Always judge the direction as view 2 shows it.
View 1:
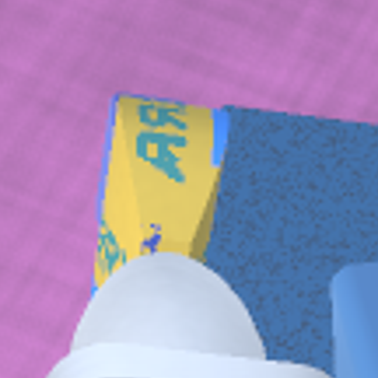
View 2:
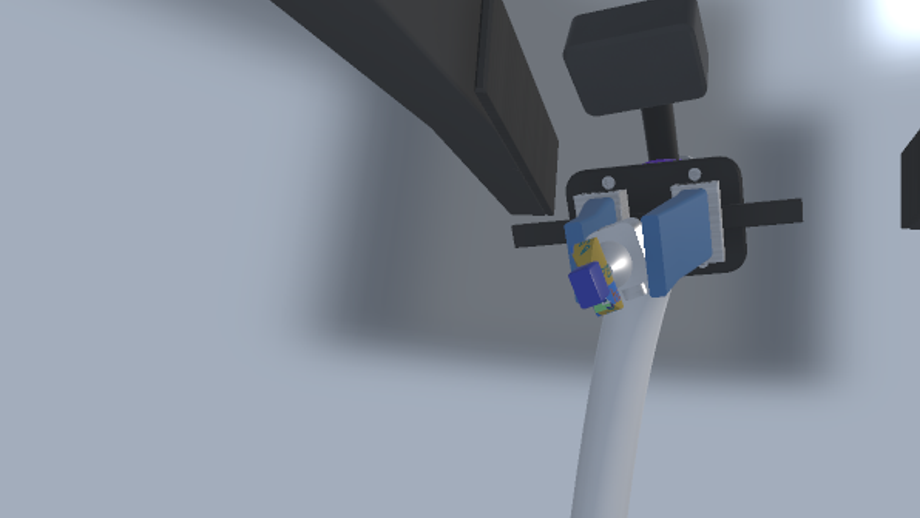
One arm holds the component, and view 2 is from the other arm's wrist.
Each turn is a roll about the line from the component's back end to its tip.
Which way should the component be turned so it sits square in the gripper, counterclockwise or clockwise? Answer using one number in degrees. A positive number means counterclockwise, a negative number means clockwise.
-13.9
